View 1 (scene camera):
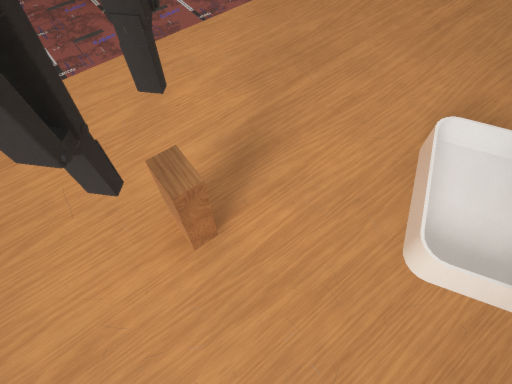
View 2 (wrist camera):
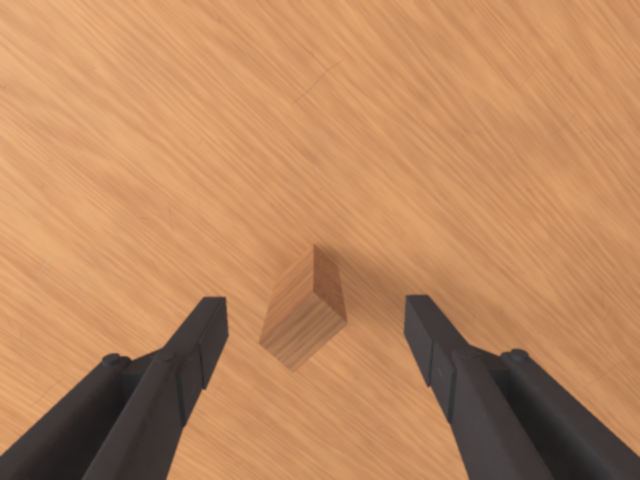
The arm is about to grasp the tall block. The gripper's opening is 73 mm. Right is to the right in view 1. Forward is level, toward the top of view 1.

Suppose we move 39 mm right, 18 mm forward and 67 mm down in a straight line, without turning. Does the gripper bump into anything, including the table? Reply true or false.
true
